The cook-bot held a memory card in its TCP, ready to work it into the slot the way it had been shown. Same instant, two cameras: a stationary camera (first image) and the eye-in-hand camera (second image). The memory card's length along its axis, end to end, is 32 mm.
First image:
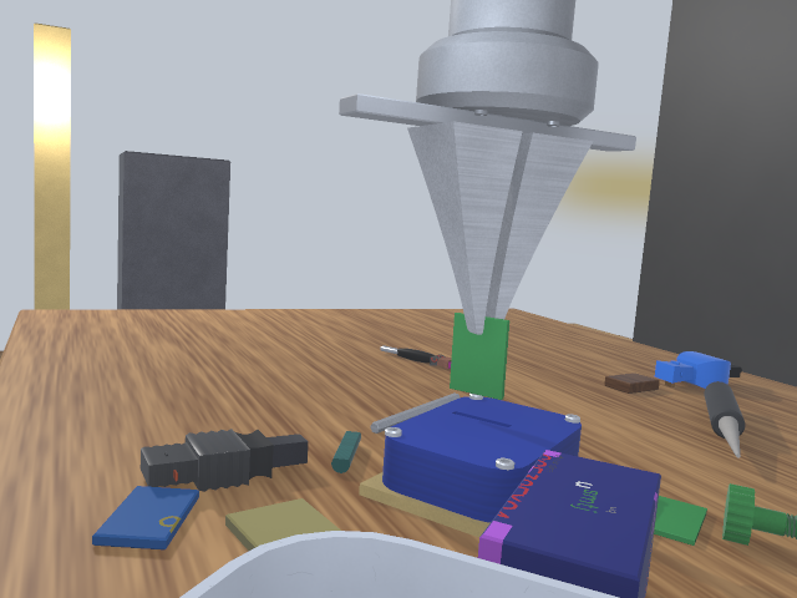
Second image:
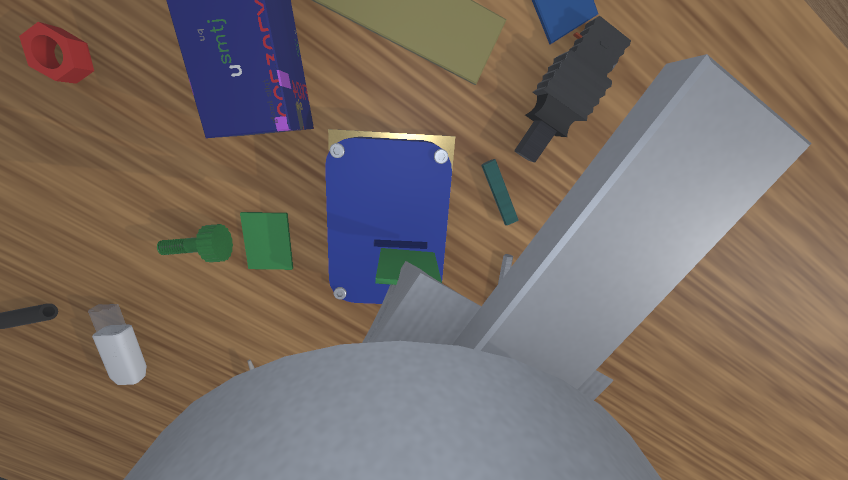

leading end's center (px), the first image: (476, 393)
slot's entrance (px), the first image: (481, 419)
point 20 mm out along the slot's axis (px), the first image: (485, 371)
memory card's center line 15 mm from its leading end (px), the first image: (478, 357)
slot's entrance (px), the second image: (400, 244)
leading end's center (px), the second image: (407, 252)
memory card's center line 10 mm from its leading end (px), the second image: (407, 260)
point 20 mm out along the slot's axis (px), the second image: (399, 260)
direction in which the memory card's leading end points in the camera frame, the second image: [-0.03, -0.34, 0.94]
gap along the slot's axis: 9.9 mm
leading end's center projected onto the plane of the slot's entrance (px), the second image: (407, 244)
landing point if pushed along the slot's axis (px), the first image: (474, 417)
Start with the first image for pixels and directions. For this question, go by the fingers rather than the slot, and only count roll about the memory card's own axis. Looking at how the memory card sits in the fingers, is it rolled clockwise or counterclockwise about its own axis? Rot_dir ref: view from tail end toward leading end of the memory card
counterclockwise
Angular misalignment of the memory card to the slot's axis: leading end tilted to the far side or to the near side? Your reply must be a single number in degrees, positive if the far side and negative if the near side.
0
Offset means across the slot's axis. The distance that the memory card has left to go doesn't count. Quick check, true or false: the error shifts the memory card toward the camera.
False
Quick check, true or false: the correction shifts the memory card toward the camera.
True
